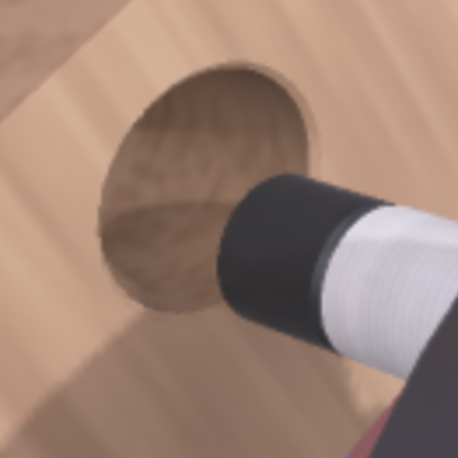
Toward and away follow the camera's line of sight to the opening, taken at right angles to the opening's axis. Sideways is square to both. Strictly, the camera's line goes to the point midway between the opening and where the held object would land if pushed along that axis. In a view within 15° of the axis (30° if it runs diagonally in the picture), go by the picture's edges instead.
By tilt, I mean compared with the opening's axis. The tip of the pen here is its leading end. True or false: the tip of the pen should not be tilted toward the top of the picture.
False
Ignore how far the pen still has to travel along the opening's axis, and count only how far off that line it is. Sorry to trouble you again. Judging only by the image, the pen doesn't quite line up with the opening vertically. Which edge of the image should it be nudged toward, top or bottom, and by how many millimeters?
Top, 1.4 mm
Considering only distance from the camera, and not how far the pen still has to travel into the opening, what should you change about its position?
Move it closer to the camera
